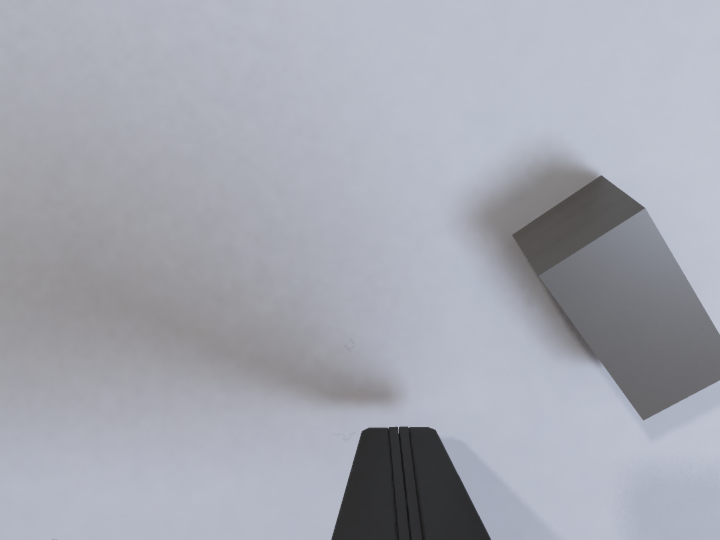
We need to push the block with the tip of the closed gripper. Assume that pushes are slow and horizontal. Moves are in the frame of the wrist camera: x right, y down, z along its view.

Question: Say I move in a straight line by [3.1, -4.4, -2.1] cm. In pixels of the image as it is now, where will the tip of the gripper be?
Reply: [560, 246]

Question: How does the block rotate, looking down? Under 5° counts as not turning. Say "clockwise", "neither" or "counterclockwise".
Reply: clockwise
